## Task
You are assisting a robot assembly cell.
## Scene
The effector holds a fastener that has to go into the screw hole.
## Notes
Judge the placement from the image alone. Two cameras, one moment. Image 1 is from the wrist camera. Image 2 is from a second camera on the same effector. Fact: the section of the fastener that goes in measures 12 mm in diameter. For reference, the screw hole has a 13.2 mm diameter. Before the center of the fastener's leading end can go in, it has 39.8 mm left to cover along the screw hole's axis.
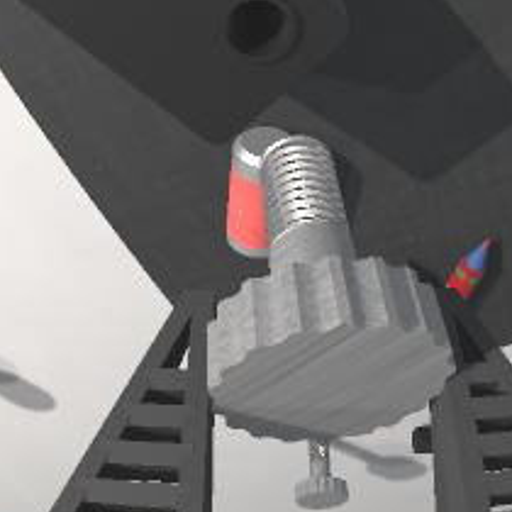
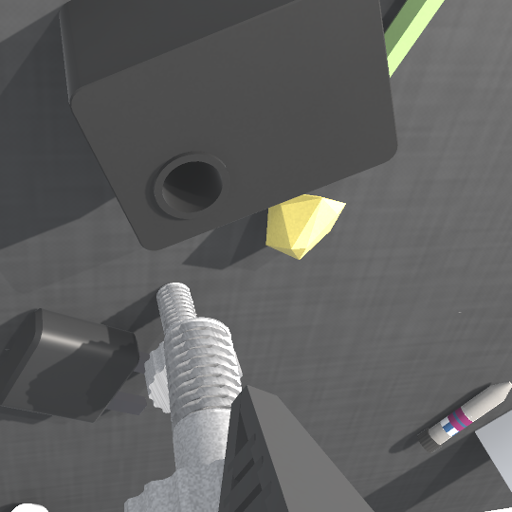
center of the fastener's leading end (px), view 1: (296, 162)
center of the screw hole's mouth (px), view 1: (256, 28)
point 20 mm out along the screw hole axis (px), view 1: (256, 75)
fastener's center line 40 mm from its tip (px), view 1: (333, 390)
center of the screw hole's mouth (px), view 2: (192, 187)
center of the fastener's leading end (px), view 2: (196, 338)
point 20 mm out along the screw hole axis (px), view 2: (212, 245)
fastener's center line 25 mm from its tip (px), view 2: (216, 471)
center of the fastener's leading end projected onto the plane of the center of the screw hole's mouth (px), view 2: (160, 204)
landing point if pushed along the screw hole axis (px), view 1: (287, 48)

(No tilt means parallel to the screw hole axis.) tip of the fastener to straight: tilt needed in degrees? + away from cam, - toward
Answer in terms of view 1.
+4°

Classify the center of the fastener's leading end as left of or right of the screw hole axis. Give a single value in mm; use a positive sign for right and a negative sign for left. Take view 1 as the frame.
6.2

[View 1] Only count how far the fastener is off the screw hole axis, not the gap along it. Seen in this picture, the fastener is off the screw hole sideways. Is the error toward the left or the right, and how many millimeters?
Toward the right, 6.2 mm

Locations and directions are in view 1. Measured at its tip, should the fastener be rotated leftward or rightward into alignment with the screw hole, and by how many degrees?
Rightward, 4°

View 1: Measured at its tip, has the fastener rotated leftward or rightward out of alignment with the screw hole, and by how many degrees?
Leftward, 4°

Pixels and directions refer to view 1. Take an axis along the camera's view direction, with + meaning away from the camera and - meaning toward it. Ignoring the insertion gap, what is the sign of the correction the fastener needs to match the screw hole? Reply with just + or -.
-

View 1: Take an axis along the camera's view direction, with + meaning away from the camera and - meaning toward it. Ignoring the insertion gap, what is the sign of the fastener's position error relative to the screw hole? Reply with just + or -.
+

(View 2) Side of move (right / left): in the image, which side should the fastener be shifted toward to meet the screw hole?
Right

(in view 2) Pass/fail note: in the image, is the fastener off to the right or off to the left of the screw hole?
Off to the left

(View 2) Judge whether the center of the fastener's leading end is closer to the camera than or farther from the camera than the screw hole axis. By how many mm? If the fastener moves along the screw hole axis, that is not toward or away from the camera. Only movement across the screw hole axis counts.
farther, 1.9 mm
